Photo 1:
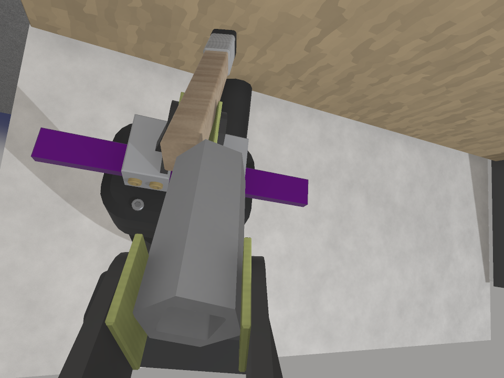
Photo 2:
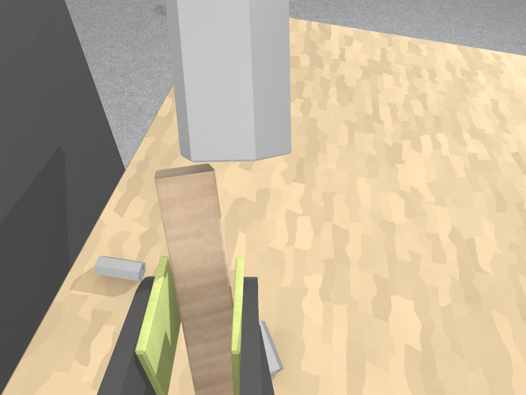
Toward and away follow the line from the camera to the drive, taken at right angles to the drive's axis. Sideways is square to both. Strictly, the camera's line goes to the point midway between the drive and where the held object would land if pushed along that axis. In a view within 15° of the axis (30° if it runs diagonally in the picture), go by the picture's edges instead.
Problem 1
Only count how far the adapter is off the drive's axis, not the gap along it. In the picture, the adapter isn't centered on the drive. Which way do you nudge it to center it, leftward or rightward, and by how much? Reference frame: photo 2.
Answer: Leftward, 8.9 mm
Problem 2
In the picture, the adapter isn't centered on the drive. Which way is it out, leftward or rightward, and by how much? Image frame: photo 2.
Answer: Rightward, 8.9 mm
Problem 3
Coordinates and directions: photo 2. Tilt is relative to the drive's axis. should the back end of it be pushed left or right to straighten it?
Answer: left
